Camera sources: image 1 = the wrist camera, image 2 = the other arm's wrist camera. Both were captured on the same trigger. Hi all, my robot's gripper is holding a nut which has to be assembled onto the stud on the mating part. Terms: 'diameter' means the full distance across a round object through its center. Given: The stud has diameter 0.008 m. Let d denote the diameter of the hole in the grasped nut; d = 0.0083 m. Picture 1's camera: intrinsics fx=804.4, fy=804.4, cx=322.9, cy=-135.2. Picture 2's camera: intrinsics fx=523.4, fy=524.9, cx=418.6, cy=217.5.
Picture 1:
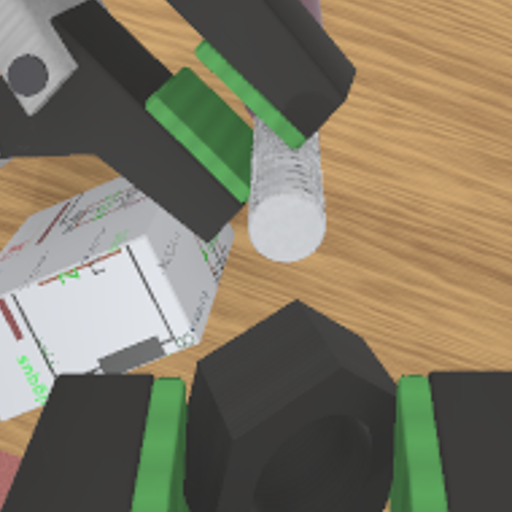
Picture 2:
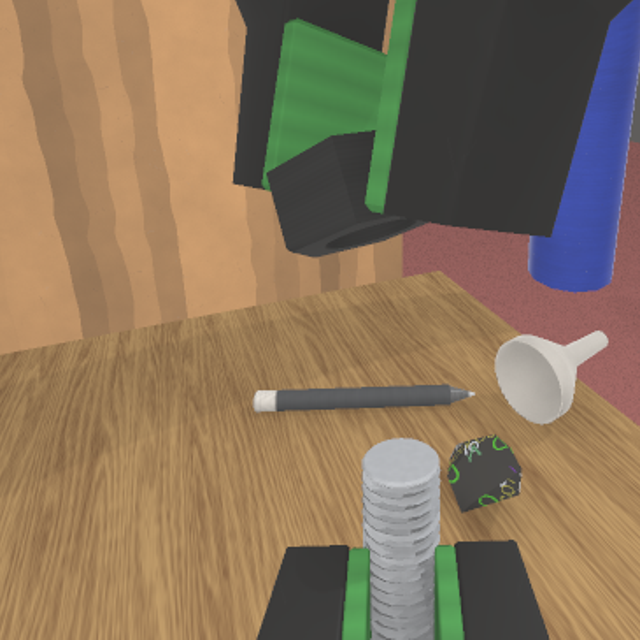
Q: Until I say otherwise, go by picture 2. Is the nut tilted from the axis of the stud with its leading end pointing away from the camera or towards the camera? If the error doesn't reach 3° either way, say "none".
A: towards
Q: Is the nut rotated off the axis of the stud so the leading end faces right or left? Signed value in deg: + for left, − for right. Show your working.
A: Leading end at (371, 234)
10 mm back along its center line: (340, 126)
If it were straight, that would be at (370, 115)
The difference has a component of 32.2 px left
At about 11.73 px/mm, that's 32.2 / 11.73 = 2.7 mm
Its rear end leans asin(2.7 / 10) = 16° that way, so its leading end points right
Answer: -16
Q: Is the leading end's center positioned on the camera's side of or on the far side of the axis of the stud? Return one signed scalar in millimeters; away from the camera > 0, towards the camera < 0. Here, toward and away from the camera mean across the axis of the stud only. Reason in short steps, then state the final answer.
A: Picture 2: leading end at (371, 234), stud at (400, 458)
Picture 1: leading end at (270, 395), stud at (286, 229)
Let g be the gap along the axis, d the offset away from picture 2's camera, and s the offset to the right in picture 2
s ≈ -2.4 mm
In picture 2 it looks 17.5 mm out along the axis: 0.83 g + 0.55 d + 0.01 s = 17.5
In picture 1 it looks -1.2 mm across the axis (right is positive): 0.76 d - 0.65 s = -1.2
Solving: g = 23.5 mm, d = -3.6 mm
Answer: -3.6
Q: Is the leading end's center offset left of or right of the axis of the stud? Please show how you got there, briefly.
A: Leading end at (371, 234), stud at (400, 458)
Gap along the axis ≈ 23.5 mm
Pushed straight on, it lands at (375, 483)
Its miss has a component of 25.5 px left
Scale that way ≈ 10.42 px/mm
Offset = 25.5 / 10.42 = 2.4 mm
Answer: left
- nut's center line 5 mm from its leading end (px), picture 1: (302, 453)
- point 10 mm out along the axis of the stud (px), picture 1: (287, 304)
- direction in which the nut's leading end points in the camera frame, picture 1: [-0.46, -0.17, 0.87]
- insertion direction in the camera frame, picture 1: [-0.05, -0.20, 0.98]
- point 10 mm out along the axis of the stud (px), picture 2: (400, 363)
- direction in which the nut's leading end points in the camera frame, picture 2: [0.29, 0.94, -0.15]
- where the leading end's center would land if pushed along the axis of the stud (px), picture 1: (274, 192)
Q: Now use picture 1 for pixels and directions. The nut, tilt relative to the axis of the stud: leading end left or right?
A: left
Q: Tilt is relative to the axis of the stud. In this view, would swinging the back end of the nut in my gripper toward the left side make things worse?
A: No
